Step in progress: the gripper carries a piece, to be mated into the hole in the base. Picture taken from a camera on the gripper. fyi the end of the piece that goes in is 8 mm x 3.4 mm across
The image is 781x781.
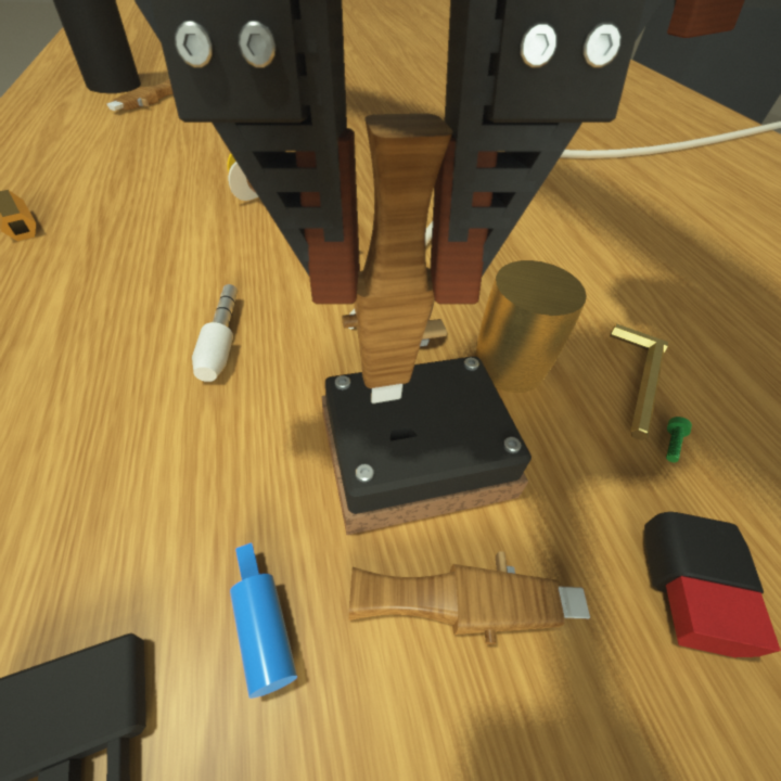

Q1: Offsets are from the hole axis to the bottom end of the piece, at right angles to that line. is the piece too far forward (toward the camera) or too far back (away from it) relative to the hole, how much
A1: too far forward, 2.5 mm

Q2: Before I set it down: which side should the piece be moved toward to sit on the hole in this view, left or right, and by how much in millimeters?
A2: Right, 6.1 millimeters

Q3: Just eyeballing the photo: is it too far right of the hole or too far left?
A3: It's too far left.
